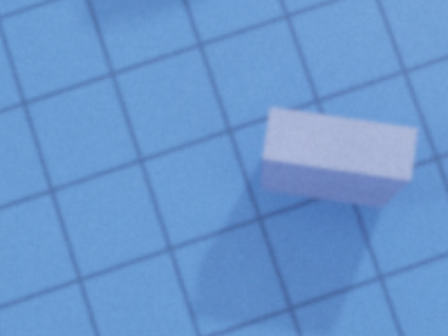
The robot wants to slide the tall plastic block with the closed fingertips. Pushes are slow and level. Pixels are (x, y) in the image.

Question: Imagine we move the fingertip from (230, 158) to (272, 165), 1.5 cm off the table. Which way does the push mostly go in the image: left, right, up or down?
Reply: right

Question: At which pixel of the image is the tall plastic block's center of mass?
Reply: (332, 162)

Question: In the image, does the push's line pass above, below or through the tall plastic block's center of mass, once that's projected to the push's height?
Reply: Through it

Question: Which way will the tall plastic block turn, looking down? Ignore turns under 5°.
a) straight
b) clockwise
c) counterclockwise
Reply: a
